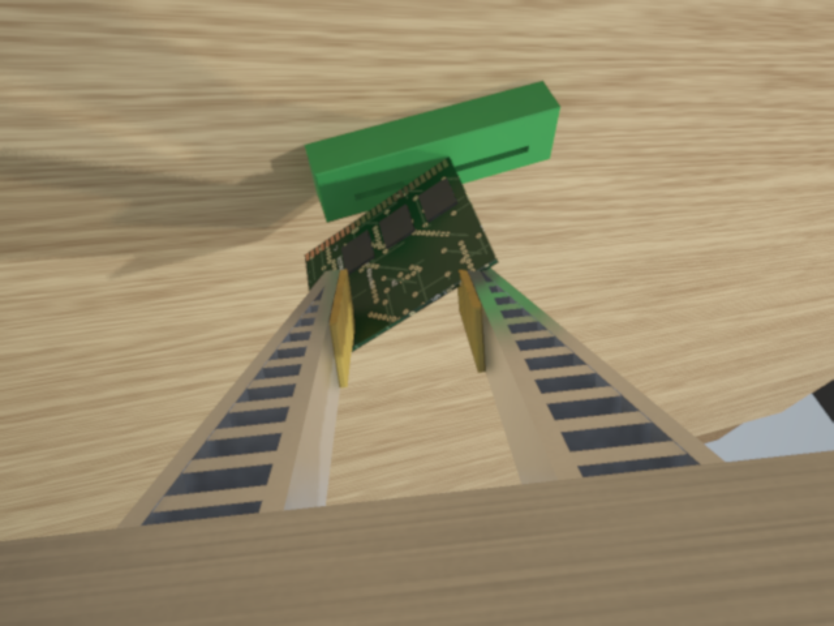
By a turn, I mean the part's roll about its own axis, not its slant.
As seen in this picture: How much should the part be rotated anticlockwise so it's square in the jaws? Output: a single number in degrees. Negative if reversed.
-29
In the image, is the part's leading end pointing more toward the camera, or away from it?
Away
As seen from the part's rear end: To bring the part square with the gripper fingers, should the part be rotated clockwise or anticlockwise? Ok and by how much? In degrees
29° clockwise
